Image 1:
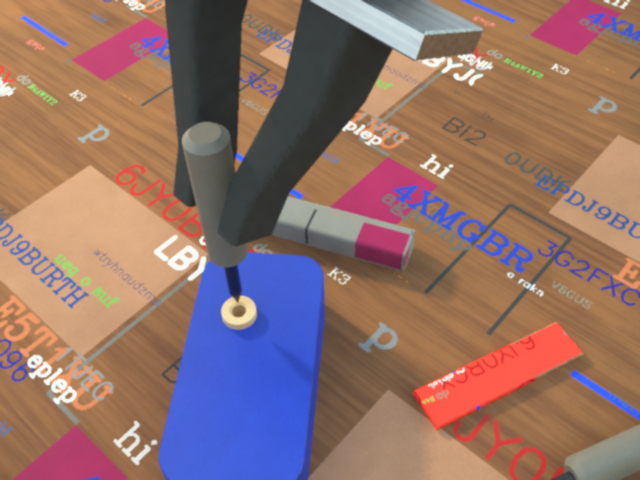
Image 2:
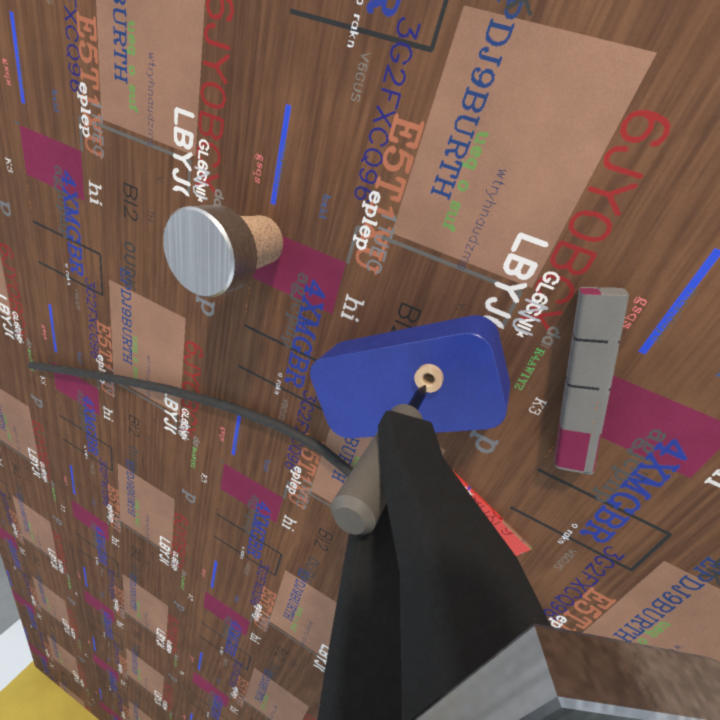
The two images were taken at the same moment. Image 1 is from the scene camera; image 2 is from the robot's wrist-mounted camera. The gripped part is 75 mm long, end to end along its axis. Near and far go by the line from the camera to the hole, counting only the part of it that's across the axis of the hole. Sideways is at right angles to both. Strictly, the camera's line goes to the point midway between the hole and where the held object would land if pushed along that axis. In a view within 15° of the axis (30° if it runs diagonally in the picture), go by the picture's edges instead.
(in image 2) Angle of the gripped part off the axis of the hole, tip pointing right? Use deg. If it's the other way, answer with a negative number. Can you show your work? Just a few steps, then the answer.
Tip at (425, 385)
50 mm back along its center line: (383, 459)
If it were straight, that would be at (383, 459)
The difference has a component of 0.0 px left
At about 3.43 px/mm, that's 0.0 / 3.43 = 0.0 mm
Its rear end leans asin(0.0 / 50) = 0° that way
Answer: 0
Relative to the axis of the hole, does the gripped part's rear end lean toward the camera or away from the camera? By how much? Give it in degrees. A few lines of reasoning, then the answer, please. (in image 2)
If it were straight, the gripped part would be seen about 30° from end-on
It's seen about 30° from end-on
Its rear end leans 30 - 30 = 0°
Answer: 0 degrees
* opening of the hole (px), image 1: (238, 309)
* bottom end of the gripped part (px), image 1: (237, 301)
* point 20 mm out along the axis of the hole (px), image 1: (231, 274)
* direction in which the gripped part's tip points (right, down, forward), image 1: [0.02, 0.64, 0.77]
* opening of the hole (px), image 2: (428, 379)
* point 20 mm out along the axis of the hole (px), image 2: (415, 402)
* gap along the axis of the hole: 4.8 mm
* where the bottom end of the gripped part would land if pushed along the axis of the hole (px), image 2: (428, 380)
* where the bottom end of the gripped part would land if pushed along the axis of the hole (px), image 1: (239, 309)
